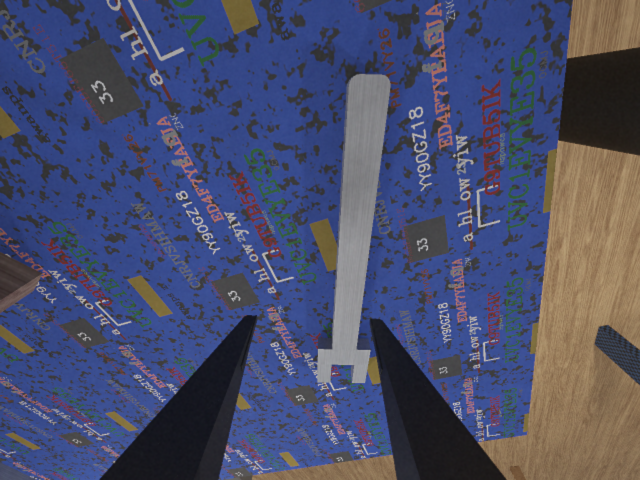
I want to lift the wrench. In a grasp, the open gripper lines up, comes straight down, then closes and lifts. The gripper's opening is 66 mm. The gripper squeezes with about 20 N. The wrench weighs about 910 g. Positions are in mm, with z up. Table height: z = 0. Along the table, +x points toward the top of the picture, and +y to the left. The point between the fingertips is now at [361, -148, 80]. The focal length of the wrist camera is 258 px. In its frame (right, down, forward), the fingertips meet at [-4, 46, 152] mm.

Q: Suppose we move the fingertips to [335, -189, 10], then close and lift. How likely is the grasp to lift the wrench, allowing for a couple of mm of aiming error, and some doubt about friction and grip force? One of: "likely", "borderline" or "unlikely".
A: likely

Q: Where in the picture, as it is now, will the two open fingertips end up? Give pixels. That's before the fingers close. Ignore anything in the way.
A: [324, 278] and [400, 280]

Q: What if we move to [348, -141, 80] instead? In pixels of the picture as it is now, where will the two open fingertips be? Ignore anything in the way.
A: [248, 332] and [356, 334]

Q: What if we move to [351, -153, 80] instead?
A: [267, 329] and [376, 331]
